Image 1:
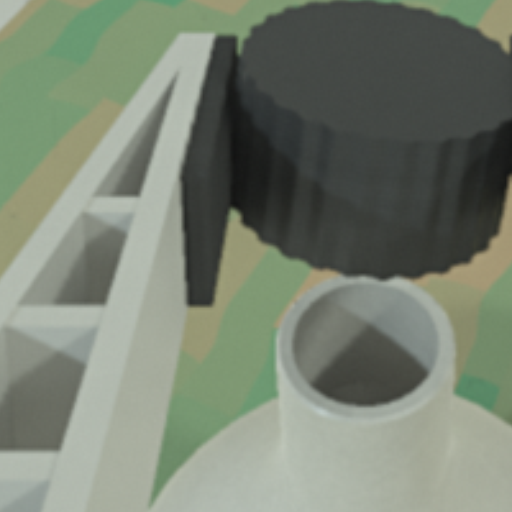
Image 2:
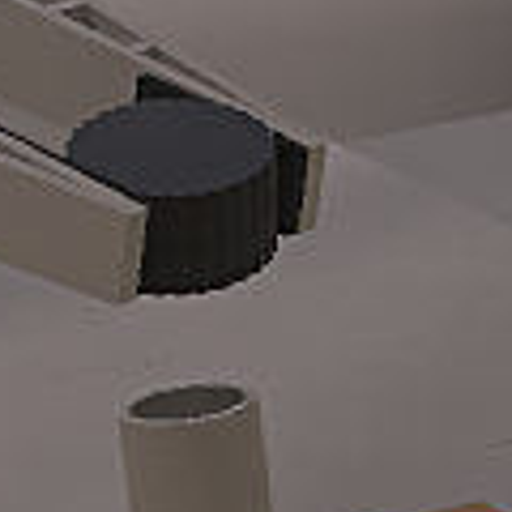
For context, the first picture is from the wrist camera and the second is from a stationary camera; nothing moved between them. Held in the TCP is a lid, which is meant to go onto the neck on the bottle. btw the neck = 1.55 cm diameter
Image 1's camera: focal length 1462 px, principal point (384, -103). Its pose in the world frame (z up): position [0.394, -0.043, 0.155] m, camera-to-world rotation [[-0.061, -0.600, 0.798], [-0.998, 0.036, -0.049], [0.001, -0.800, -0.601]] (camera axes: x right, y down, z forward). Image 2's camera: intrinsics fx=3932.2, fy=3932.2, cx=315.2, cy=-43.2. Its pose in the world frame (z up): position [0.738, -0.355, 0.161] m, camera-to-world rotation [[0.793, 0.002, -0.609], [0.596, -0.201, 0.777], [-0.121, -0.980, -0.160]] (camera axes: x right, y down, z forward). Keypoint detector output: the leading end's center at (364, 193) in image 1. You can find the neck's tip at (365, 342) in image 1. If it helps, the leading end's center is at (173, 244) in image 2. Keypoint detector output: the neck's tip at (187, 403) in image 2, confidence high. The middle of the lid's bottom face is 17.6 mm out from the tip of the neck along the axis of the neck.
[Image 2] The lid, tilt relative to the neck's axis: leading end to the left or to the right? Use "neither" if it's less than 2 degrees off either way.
Left

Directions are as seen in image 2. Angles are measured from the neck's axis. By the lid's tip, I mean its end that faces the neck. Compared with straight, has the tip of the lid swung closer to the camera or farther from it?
farther

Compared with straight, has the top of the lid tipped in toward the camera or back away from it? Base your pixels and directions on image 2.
It has tipped 16.0 degrees in toward the camera.

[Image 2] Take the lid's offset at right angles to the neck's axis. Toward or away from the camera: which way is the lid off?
Toward the camera

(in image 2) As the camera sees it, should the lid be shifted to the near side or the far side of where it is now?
the far side
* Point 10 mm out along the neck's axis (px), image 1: (364, 266)
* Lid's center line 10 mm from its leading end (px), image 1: (382, 83)
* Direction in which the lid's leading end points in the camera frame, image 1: [-0.14, 0.92, 0.37]
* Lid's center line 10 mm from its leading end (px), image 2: (171, 160)
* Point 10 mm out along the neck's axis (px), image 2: (175, 312)
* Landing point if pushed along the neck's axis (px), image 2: (194, 404)
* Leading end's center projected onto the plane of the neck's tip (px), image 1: (366, 331)

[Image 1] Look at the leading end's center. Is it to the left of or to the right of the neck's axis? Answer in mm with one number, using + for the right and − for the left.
0
